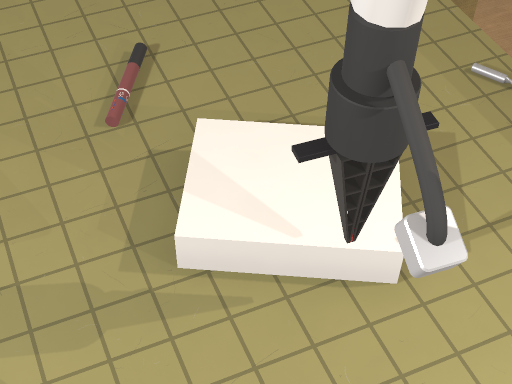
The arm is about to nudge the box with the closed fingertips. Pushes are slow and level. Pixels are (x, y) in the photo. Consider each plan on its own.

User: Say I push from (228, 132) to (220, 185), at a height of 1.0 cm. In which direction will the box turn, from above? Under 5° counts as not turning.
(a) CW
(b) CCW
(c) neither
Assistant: b

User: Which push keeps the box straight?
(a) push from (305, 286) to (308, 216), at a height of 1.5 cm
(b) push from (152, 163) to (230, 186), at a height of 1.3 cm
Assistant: (b)

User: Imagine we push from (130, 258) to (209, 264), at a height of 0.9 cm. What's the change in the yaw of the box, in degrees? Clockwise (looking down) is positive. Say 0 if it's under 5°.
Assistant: -11

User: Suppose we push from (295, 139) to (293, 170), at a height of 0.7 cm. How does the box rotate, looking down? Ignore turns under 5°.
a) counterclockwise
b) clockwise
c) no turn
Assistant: c

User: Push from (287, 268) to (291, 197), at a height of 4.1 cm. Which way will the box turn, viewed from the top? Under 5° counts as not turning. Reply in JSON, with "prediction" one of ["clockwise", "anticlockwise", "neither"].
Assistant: {"prediction": "neither"}

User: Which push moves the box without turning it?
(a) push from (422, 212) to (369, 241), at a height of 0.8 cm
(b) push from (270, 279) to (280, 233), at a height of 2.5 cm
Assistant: (b)

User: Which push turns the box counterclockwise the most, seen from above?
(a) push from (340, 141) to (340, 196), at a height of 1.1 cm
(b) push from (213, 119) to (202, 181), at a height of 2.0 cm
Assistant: (b)
